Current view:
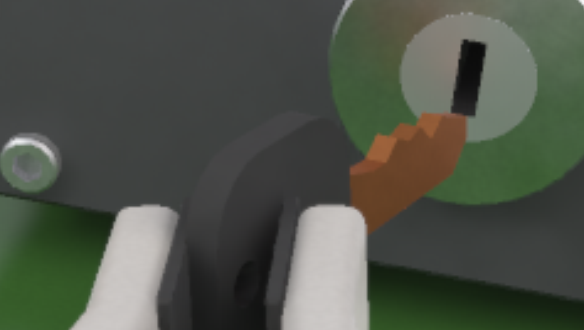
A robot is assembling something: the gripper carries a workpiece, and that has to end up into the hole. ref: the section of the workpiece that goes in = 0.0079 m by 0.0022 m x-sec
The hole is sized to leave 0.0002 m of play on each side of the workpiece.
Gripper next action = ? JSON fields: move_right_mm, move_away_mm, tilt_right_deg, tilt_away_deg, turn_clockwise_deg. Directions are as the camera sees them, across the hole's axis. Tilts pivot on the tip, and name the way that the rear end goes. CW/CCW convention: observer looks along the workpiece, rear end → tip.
{"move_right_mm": -0.1, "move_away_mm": -2.9, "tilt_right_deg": 21, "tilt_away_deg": -2, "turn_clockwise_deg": 9}
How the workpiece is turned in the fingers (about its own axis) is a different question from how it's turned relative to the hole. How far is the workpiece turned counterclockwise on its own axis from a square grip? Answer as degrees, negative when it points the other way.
-1
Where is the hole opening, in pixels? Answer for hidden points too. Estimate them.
[468, 78]
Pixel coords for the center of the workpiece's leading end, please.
[456, 125]
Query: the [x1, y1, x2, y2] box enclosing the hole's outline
[450, 38, 487, 117]
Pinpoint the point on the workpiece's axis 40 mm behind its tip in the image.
[241, 273]
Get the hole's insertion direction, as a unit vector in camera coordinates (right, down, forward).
[0.13, -0.44, 0.89]
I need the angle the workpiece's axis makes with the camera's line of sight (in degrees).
33°
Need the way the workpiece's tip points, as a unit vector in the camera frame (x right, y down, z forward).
[0.47, -0.34, 0.81]
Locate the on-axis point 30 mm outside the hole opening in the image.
[432, 210]
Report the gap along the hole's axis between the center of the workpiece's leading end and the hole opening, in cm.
0.54 cm
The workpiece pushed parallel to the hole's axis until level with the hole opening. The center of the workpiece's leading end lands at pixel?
[462, 103]
